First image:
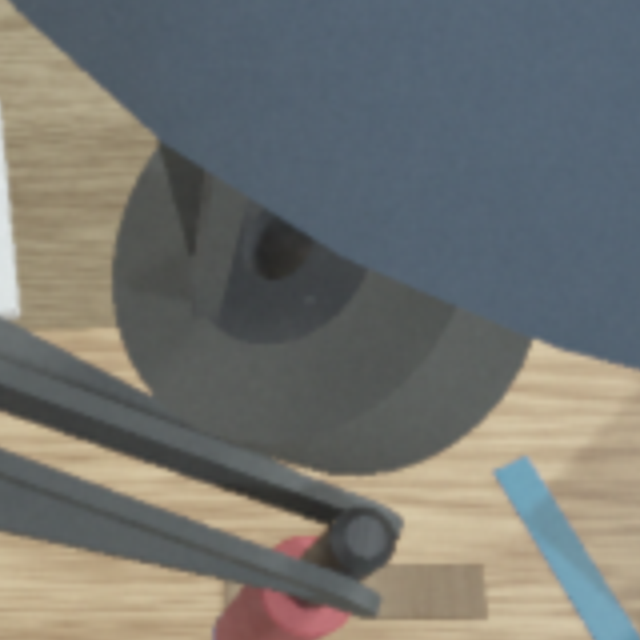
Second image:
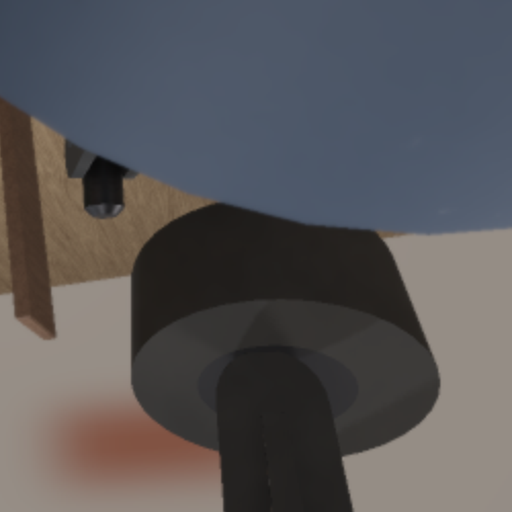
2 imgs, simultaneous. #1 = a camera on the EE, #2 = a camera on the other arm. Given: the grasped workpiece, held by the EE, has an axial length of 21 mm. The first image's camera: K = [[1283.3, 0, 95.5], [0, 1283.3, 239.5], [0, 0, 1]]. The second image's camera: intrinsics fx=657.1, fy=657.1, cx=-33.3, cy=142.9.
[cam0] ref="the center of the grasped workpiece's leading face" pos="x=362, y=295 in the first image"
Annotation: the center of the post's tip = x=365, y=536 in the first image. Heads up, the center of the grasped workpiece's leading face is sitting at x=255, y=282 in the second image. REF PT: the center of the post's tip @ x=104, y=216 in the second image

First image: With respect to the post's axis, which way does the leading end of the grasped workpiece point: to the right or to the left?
Right

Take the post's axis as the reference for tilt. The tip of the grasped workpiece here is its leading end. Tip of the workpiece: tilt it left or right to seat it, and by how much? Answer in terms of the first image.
Left by 35°

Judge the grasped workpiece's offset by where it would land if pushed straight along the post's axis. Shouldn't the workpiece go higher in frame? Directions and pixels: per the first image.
No

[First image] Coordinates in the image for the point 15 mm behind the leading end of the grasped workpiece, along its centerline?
x=302, y=257

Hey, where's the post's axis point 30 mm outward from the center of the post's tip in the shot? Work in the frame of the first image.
x=420, y=490

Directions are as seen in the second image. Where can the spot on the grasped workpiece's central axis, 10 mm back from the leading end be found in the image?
x=264, y=330

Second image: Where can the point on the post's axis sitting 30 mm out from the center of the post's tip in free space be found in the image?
x=115, y=379

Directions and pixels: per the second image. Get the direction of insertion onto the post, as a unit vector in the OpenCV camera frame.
[0.00, -0.95, 0.31]

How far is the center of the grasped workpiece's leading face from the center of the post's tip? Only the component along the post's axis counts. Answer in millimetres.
14 mm

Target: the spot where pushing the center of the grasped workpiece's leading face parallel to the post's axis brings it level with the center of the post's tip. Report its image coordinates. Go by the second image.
x=245, y=205

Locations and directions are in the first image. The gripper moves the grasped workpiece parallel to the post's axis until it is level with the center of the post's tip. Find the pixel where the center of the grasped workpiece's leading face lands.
x=343, y=331
